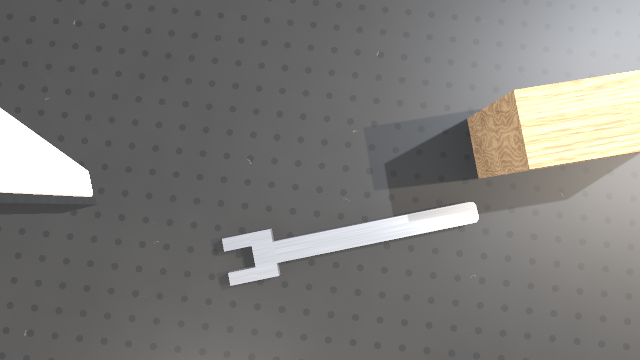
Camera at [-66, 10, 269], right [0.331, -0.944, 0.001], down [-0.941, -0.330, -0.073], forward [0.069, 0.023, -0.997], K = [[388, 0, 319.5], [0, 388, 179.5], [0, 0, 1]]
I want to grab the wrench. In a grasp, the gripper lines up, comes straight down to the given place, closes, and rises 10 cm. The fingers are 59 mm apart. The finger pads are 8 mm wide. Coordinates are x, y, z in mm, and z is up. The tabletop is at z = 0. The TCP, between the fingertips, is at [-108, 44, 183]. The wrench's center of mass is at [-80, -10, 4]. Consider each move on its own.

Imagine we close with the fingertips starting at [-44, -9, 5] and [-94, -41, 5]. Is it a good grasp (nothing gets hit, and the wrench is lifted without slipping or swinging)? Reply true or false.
true

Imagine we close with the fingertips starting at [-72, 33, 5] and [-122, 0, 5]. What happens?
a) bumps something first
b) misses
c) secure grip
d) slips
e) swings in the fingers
c

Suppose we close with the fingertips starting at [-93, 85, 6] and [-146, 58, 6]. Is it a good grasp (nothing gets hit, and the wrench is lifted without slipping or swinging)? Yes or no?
No

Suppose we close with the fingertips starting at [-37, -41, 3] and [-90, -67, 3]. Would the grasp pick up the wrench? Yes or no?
Yes

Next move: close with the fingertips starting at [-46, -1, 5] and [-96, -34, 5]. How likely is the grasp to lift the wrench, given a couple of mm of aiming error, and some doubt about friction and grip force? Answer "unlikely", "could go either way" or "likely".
likely

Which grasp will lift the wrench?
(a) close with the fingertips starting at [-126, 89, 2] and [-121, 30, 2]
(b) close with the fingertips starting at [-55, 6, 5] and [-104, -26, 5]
(b)
